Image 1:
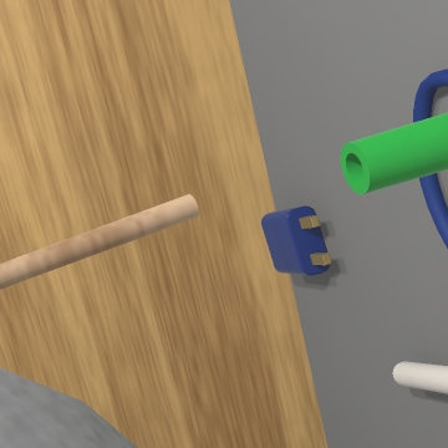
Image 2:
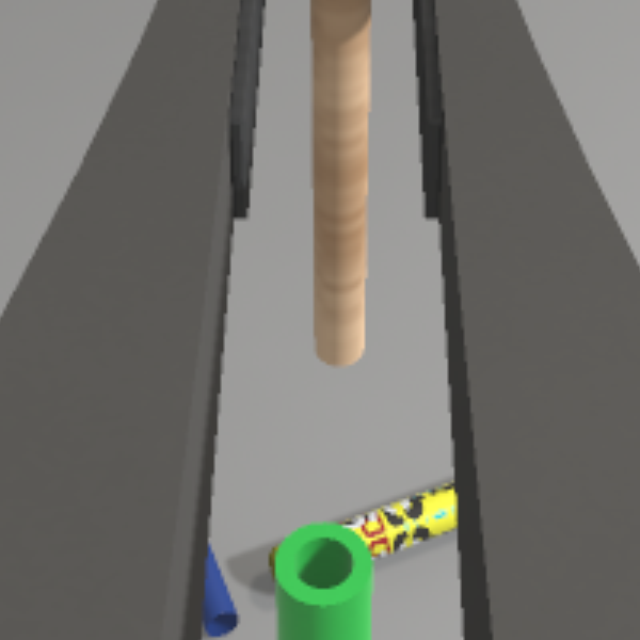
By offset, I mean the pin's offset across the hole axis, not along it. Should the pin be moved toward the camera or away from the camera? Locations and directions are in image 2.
toward the camera
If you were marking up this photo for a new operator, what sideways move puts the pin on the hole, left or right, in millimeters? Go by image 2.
Left, 2.0 mm
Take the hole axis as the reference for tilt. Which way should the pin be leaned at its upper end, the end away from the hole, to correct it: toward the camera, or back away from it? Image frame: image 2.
Back away from it
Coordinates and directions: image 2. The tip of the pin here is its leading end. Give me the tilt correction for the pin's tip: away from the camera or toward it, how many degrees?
Toward the camera, 8°
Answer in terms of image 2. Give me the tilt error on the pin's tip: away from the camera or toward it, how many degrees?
Away from the camera, 8°
